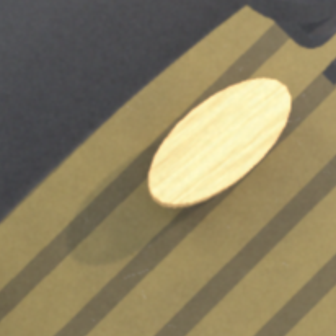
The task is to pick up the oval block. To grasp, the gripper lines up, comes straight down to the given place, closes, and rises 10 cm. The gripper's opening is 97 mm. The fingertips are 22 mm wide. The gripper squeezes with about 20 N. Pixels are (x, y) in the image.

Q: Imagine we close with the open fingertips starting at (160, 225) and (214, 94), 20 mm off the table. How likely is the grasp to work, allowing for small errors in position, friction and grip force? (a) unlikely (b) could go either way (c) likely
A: a
